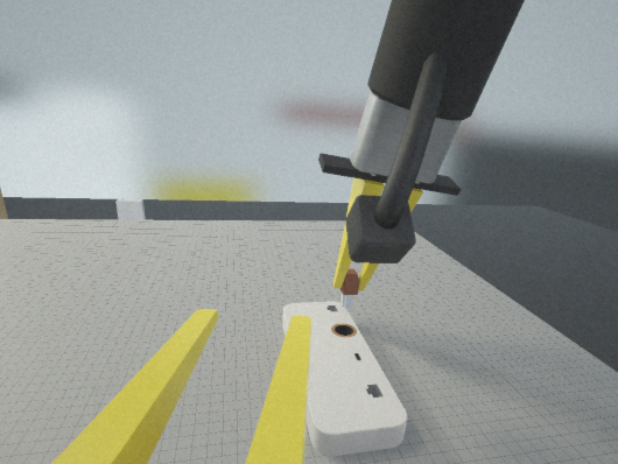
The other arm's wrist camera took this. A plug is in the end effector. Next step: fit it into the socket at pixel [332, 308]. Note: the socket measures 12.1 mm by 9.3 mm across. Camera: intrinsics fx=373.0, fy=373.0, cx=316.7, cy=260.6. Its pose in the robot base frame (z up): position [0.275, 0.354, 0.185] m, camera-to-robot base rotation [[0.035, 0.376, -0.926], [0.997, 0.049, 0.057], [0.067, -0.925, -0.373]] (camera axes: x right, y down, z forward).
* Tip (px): (346, 305)
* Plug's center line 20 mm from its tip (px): (348, 286)
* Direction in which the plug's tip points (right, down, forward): [-0.06, 0.93, 0.37]
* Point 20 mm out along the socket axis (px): (334, 289)
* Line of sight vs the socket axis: 61.1°
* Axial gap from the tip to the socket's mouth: 2.4 mm
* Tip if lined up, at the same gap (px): (333, 306)
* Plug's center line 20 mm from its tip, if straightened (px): (349, 286)
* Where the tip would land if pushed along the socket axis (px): (346, 307)
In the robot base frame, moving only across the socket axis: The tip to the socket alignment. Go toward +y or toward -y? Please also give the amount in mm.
13.0 mm -y
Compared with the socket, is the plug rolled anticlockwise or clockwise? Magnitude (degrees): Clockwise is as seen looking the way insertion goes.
Hard to tell from this view: probably between 26.0° clockwise and 17.0° anticlockwise. A closer look or another angle would help.
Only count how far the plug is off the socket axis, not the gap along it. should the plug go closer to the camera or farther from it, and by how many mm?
closer to the camera, 4.2 mm
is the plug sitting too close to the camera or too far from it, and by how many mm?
too far from the camera, 4.2 mm
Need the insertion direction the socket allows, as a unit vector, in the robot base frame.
[0.00, 0.00, -1.00]
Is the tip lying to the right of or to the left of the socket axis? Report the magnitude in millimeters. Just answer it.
12.5 mm right
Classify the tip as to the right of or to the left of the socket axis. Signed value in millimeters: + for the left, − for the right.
-12.5
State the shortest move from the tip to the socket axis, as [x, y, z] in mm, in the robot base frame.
[2.4, -13.0, 0.0]
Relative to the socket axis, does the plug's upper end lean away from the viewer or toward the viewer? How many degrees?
0.1° away
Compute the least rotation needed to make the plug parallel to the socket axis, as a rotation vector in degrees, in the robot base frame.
[0, 0, 0]
